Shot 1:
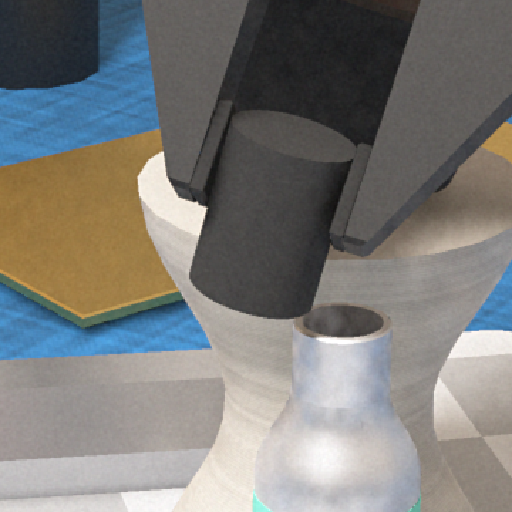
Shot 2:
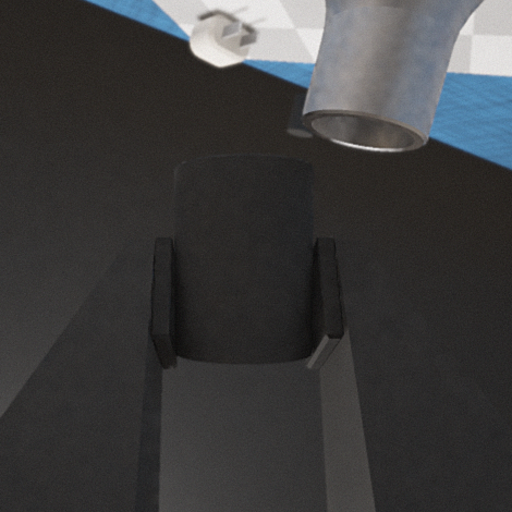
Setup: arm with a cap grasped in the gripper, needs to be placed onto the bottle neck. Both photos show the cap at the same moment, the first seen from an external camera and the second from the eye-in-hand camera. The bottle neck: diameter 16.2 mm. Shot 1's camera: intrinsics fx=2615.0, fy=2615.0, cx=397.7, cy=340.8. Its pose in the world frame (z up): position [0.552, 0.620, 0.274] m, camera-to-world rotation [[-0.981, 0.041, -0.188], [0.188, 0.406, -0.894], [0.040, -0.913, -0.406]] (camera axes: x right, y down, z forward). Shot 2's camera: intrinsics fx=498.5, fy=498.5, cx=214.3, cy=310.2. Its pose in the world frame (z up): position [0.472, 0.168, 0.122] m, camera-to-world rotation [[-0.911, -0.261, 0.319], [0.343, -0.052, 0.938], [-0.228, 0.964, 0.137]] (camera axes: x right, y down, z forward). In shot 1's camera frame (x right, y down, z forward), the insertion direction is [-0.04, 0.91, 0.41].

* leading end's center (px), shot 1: [250, 291]
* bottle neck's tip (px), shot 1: [342, 321]
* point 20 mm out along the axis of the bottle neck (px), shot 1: [346, 206]
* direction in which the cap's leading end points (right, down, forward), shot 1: [-0.28, 0.89, 0.37]
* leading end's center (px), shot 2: [243, 169]
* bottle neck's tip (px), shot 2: [361, 133]
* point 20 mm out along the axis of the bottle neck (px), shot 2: [322, 282]
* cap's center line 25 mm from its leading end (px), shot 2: [242, 338]
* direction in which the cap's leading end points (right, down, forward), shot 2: [0.00, -1.00, -0.07]
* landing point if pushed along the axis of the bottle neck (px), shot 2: [254, 122]
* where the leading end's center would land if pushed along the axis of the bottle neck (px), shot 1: [249, 330]
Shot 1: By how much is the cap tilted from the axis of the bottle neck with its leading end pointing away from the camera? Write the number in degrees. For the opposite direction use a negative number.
-1
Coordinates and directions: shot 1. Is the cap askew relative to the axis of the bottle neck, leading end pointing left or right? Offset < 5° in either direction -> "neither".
left
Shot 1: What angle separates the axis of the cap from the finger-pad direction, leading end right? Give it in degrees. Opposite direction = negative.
0
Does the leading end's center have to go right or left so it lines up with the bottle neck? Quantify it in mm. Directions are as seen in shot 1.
right, 15 mm
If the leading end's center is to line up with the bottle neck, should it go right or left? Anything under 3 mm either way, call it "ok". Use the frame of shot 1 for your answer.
right
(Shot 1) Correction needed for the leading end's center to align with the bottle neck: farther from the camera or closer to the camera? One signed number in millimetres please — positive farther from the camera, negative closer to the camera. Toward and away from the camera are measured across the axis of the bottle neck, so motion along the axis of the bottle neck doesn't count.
5
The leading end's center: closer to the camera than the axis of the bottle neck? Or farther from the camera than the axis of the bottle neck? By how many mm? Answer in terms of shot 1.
closer, 5 mm
